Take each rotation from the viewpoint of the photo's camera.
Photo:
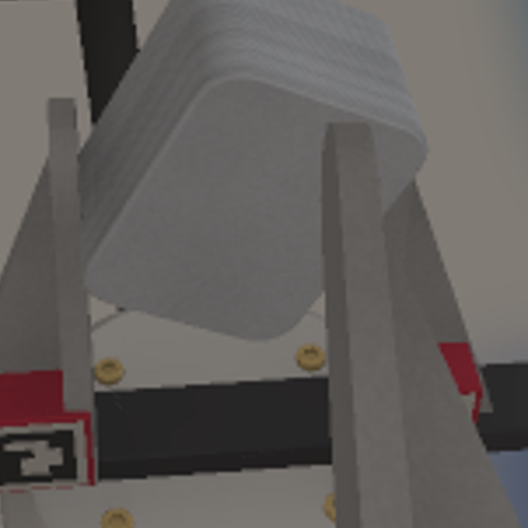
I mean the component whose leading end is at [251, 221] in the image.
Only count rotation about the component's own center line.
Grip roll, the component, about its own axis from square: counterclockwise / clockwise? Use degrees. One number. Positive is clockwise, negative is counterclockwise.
26.6

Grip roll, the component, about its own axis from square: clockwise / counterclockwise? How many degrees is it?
Clockwise, 26.6°
